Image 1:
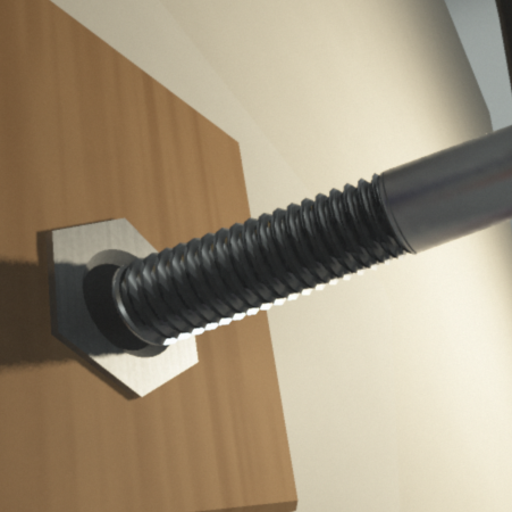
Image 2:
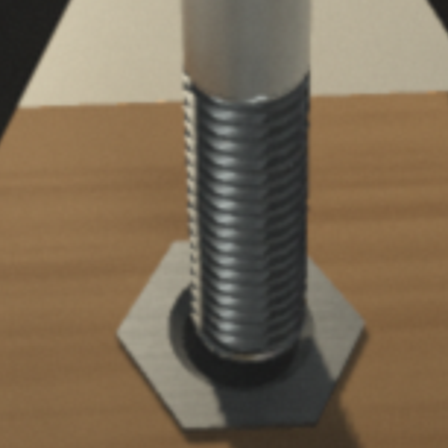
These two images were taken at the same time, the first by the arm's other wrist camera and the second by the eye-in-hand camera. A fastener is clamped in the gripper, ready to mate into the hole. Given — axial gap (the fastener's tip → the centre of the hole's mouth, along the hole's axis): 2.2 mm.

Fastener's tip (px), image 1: (145,305)
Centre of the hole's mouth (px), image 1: (132,303)
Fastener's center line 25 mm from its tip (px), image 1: (279,256)
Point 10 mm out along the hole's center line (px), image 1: (185,284)
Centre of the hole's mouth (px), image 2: (241,327)
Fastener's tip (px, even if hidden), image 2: (249,316)
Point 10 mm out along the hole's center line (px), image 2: (242,280)
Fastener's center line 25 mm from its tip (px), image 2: (248,188)
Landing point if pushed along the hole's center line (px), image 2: (249,326)
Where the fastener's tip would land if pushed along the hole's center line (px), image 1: (133,309)
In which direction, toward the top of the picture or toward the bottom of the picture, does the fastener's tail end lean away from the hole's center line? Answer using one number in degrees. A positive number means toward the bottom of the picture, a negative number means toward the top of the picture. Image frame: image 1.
-0.5
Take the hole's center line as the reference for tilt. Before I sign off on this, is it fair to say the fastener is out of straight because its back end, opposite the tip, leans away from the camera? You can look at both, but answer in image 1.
Yes
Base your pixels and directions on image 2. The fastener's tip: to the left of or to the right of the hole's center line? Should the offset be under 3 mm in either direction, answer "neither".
neither
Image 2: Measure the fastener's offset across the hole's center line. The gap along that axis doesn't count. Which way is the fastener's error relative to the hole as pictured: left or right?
Right
